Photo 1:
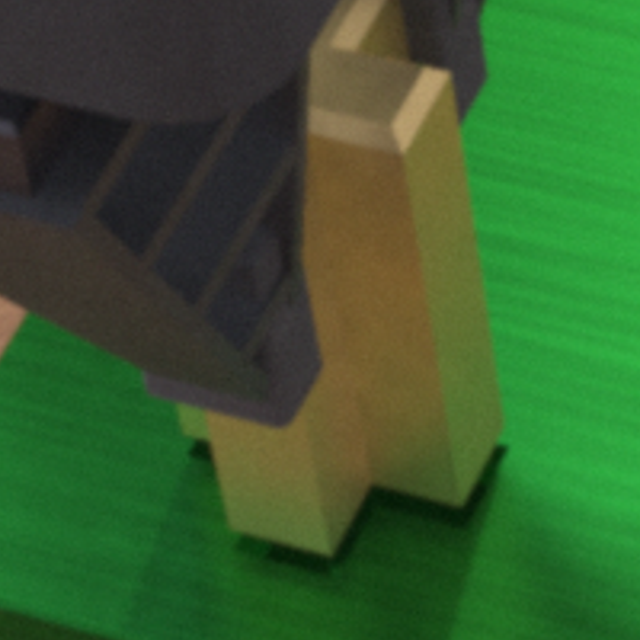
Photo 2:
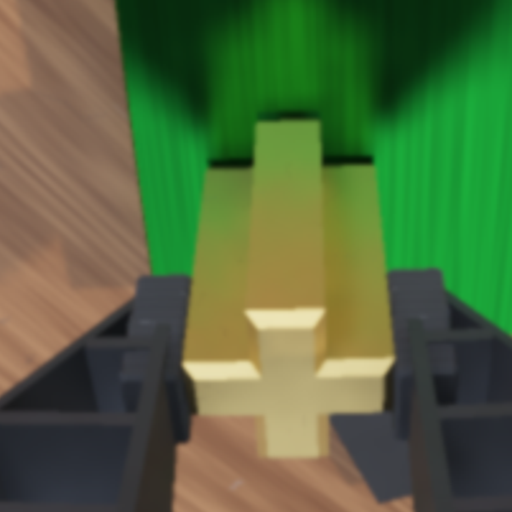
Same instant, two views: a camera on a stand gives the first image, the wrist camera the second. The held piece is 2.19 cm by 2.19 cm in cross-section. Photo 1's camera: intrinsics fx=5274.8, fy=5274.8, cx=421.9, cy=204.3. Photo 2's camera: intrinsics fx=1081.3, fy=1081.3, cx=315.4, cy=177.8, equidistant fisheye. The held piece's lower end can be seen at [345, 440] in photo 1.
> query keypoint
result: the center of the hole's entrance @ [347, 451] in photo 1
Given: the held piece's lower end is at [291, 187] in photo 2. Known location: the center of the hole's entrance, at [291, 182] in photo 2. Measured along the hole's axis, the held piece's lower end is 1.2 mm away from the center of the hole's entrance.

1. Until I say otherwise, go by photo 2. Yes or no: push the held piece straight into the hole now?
Yes. It's lined up and straight, so push it straight in.
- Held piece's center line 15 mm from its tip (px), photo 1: [319, 300]
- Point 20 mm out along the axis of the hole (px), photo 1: [312, 264]
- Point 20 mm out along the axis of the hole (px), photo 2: [290, 278]
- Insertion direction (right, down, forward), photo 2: [-0.01, -0.56, 0.83]
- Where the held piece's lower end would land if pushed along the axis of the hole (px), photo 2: [291, 182]
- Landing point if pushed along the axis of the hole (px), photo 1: [347, 451]

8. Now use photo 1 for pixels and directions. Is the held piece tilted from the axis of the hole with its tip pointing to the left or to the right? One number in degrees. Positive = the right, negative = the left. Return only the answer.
0
